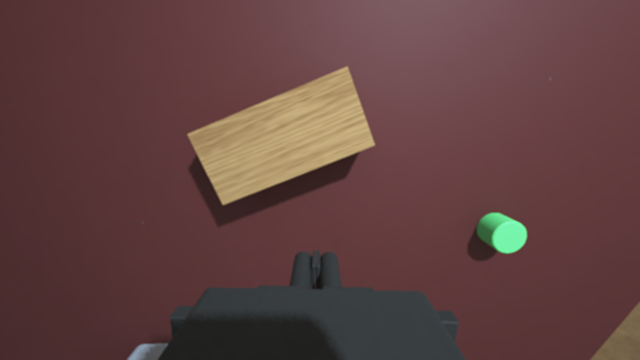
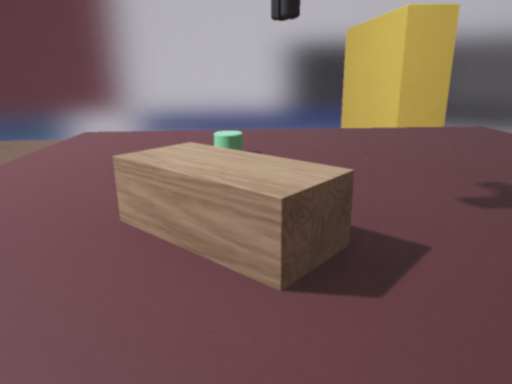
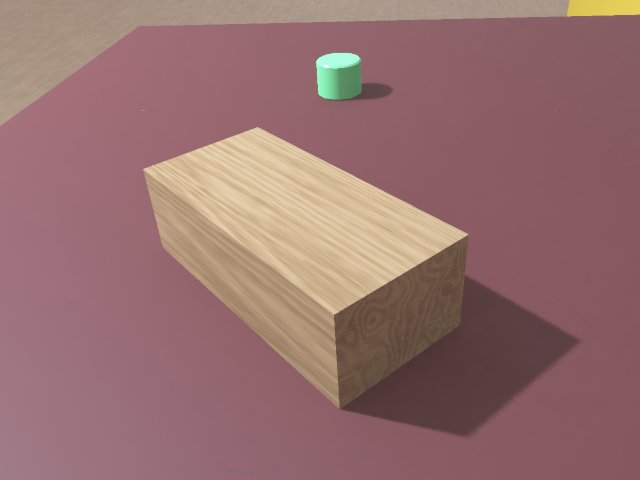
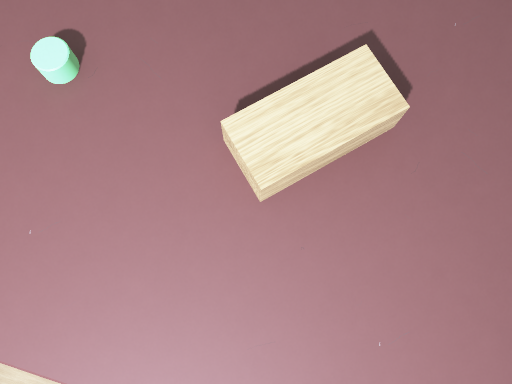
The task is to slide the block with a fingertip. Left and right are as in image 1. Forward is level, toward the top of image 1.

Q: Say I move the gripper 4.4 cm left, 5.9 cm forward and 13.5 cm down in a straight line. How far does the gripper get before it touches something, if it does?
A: About 9.7 cm
